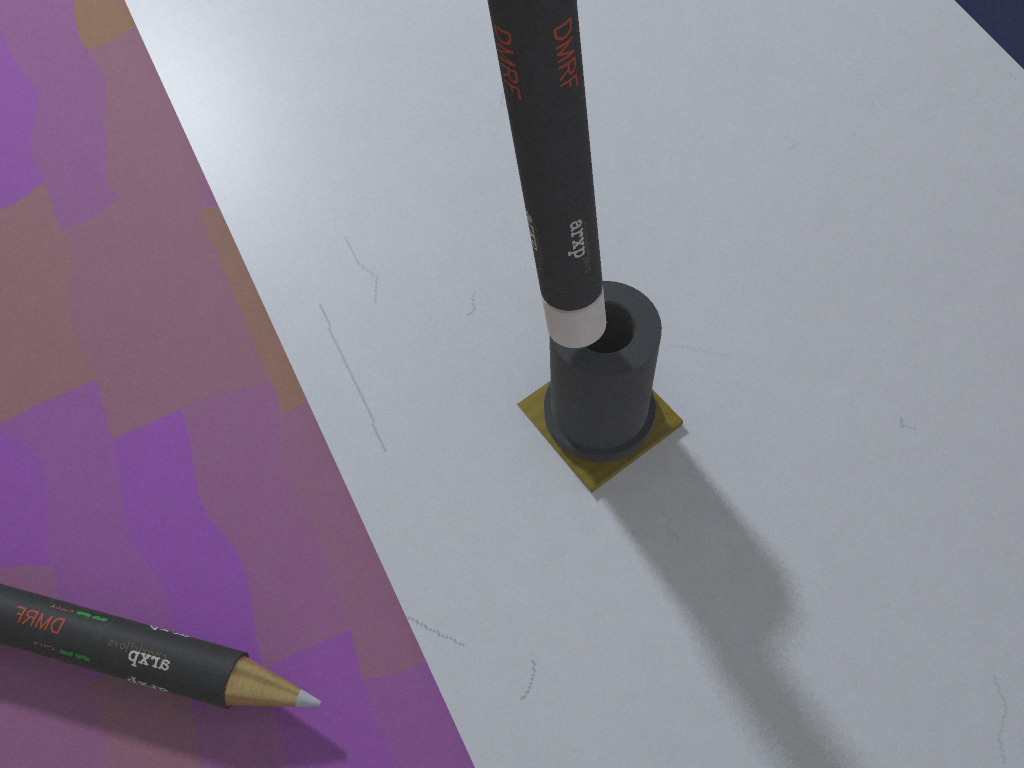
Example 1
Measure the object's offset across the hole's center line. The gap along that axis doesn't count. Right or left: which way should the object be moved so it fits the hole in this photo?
right
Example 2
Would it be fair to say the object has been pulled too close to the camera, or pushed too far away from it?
pulled
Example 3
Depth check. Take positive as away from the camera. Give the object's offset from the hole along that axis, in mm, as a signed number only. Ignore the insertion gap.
-5
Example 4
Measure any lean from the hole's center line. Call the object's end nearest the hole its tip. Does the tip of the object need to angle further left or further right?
Further left
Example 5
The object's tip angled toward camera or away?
toward
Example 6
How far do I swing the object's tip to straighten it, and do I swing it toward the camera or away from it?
4°, away from the camera
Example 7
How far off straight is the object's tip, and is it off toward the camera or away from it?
4°, toward the camera
